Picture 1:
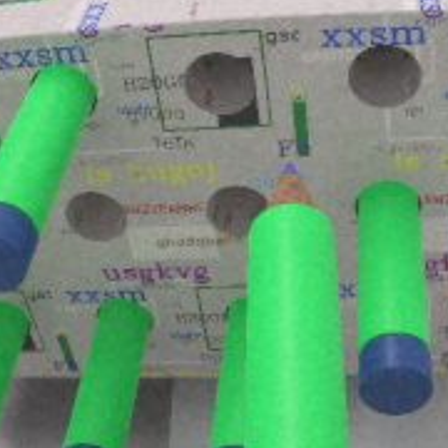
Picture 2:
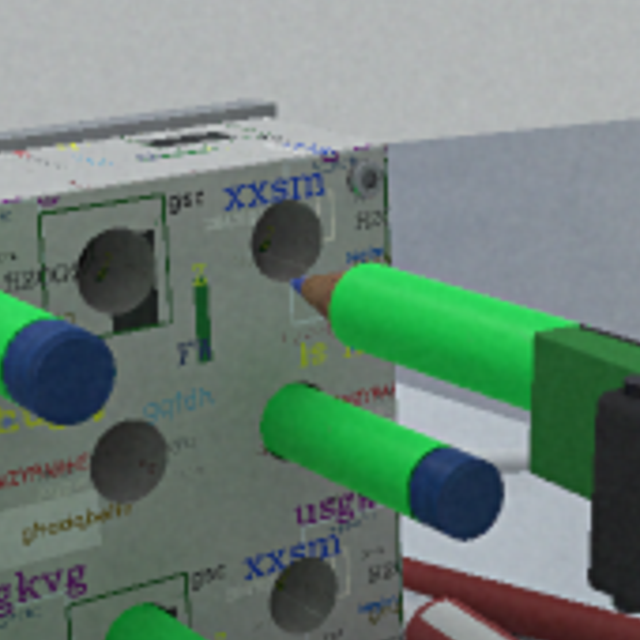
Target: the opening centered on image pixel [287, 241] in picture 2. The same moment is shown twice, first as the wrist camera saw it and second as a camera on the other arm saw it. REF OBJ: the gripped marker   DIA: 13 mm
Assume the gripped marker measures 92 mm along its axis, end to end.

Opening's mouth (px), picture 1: (384, 76)
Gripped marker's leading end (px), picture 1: (289, 166)
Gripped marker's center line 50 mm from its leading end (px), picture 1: (295, 402)
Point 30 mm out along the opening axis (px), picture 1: (390, 168)
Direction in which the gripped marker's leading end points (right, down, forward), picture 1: [-0.02, -0.67, 0.74]
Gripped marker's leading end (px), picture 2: (294, 282)
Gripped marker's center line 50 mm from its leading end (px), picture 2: (509, 353)
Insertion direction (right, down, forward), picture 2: [-0.57, -0.15, 0.80]
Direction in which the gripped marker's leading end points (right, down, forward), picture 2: [-0.63, -0.17, 0.76]
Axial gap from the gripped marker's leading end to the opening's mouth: 30 mm
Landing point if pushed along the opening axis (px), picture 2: (200, 251)
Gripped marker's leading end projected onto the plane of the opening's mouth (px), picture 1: (297, 76)
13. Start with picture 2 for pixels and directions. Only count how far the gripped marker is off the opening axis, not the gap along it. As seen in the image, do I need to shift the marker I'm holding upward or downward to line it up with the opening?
upward
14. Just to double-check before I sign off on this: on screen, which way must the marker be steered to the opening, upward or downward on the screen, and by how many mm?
Upward, 6 mm
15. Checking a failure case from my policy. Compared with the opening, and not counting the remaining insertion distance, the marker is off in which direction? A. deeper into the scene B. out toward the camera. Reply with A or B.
B
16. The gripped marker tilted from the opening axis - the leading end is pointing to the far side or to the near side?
Near side
